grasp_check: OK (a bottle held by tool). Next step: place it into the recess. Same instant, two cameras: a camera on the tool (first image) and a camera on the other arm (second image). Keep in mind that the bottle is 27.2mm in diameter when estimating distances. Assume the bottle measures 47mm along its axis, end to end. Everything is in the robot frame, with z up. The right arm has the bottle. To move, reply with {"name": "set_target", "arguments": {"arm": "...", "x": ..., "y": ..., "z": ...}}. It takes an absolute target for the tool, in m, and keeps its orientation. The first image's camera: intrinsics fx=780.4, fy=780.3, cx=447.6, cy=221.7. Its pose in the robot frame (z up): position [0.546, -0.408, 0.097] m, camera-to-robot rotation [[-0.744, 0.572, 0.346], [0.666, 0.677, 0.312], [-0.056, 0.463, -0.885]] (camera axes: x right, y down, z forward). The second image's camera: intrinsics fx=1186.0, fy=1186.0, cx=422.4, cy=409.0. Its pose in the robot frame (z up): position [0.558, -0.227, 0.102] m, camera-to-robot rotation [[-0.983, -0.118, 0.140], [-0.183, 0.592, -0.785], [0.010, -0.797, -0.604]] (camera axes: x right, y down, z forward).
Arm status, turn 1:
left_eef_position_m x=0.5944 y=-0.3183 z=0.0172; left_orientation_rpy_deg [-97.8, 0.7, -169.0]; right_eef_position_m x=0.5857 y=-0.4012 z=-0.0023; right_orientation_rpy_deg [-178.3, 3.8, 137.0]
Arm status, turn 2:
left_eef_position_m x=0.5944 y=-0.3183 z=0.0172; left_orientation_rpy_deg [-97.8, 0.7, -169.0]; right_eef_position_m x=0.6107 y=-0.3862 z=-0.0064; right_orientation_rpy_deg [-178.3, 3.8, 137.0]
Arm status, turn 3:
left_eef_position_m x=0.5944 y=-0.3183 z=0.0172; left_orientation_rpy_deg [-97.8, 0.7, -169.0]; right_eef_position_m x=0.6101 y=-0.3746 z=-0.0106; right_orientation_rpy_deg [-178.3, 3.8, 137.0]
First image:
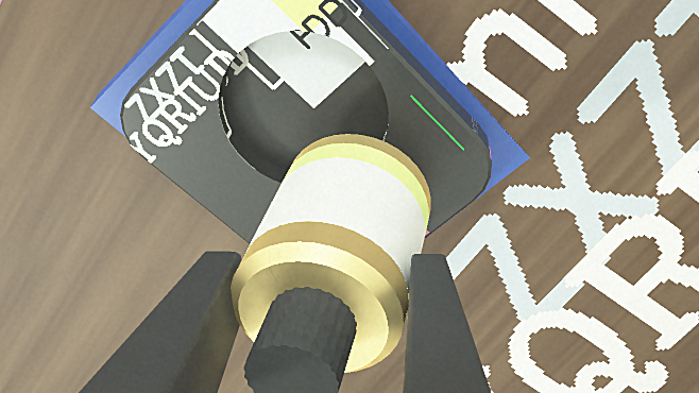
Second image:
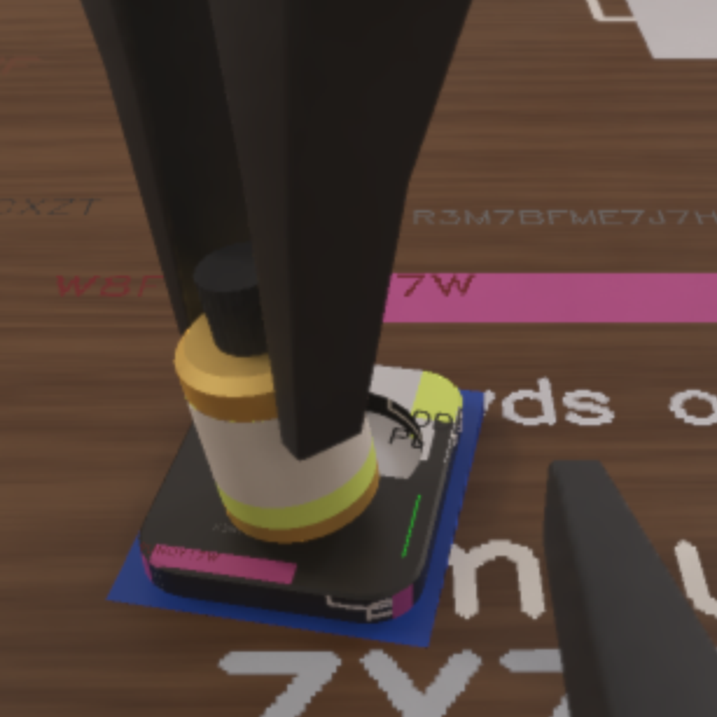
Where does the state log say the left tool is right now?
x=0.5944 y=-0.3183 z=0.0172
